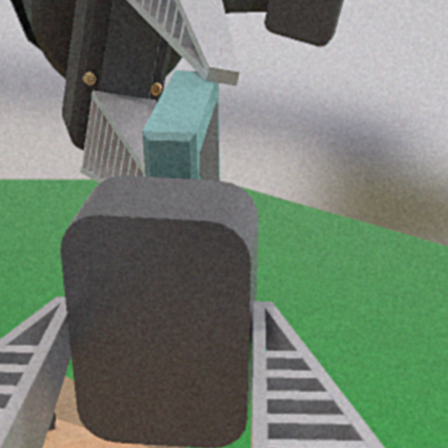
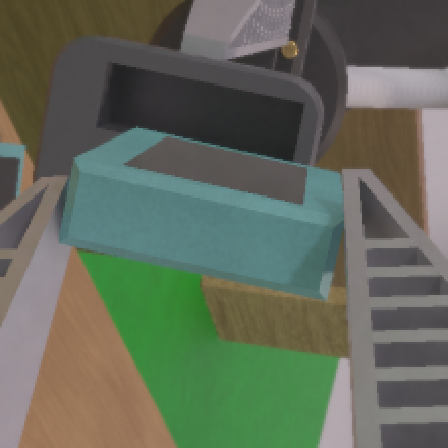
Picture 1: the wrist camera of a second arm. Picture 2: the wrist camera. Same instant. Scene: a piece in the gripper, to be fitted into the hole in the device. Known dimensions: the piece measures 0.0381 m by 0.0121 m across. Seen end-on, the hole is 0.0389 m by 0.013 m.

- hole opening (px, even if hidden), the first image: (208, 278)
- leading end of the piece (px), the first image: (172, 214)
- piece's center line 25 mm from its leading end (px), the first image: (185, 175)
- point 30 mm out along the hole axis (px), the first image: (222, 226)
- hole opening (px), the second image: (200, 115)
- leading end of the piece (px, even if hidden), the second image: (232, 181)
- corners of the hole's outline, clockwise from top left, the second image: (107, 61), (305, 103), (291, 168), (95, 127)
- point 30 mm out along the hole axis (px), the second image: (180, 123)
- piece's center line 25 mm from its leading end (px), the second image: (221, 199)
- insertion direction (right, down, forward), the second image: [-0.03, -0.13, 0.99]
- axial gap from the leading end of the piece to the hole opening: 13.4 mm
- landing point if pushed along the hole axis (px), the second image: (238, 174)
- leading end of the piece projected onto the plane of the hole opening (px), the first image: (162, 237)
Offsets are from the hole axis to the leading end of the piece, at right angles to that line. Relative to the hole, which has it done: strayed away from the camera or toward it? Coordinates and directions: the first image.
toward
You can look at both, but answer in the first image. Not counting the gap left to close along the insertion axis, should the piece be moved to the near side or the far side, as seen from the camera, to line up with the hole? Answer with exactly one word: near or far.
far
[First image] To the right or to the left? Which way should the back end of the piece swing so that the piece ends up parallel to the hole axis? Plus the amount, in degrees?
1 degree right
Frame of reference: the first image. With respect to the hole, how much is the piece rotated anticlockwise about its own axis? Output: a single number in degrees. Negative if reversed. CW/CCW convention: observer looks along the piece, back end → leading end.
-1
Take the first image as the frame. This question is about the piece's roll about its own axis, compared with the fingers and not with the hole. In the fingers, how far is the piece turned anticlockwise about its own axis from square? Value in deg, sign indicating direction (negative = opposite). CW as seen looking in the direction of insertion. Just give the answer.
-14
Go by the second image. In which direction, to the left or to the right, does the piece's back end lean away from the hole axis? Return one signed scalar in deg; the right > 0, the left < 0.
1
